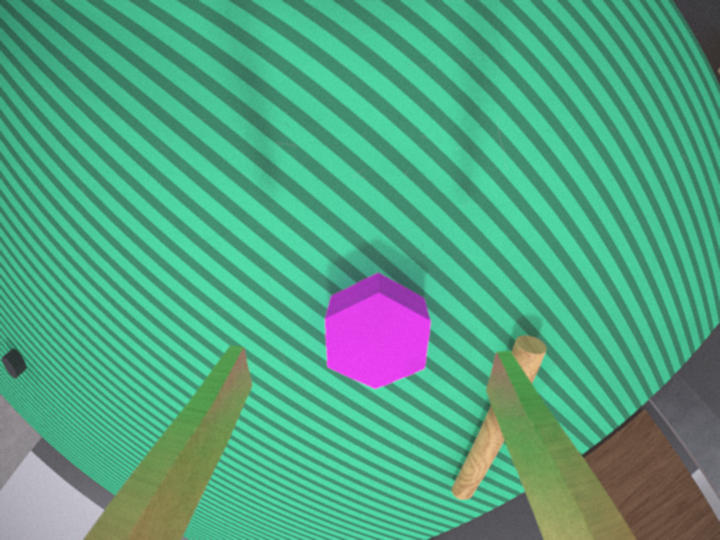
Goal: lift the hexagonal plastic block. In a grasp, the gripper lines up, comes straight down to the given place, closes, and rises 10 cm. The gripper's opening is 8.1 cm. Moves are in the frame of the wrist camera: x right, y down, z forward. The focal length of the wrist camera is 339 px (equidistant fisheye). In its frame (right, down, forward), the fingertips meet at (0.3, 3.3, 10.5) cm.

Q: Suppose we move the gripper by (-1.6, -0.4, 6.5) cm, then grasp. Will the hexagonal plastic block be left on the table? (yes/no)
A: yes

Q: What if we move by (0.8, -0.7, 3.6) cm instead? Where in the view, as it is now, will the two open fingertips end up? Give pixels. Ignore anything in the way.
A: (291, 328) and (478, 331)

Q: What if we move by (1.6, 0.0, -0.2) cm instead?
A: (294, 371) and (536, 369)
